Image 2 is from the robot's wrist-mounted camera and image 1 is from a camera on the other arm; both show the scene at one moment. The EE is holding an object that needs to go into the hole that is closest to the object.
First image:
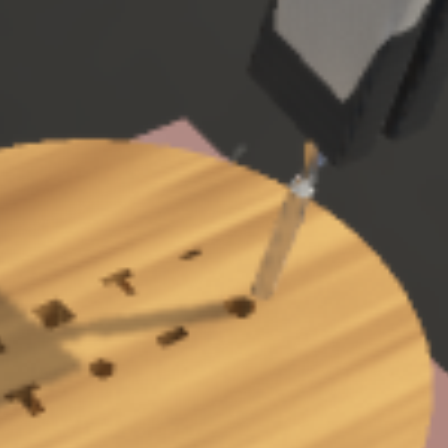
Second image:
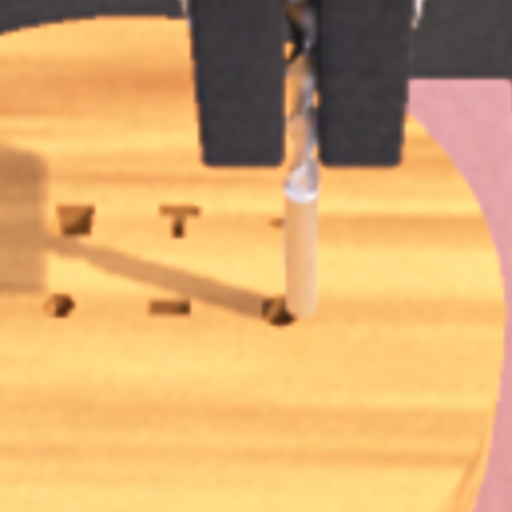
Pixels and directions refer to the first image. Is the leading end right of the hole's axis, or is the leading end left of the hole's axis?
Right

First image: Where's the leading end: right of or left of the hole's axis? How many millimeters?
2.6 mm right

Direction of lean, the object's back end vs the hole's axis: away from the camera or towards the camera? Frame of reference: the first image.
Towards

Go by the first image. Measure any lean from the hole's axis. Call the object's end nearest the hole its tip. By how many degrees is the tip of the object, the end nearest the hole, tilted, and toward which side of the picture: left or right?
6° to the left

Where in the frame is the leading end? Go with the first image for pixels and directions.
(262, 291)

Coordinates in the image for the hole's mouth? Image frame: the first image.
(239, 305)

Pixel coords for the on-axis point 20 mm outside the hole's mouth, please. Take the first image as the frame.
(259, 200)

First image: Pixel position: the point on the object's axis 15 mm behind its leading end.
(288, 222)

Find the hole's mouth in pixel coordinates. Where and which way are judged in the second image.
(280, 310)

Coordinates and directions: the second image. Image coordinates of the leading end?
(301, 304)

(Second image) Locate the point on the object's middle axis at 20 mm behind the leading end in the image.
(301, 200)

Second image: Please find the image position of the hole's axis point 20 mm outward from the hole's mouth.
(276, 182)

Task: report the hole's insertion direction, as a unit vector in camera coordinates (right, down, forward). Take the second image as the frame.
[0.01, 0.70, 0.72]

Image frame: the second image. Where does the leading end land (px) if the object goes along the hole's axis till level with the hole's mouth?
(301, 321)

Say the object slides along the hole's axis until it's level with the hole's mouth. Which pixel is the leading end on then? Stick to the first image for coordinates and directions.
(259, 306)
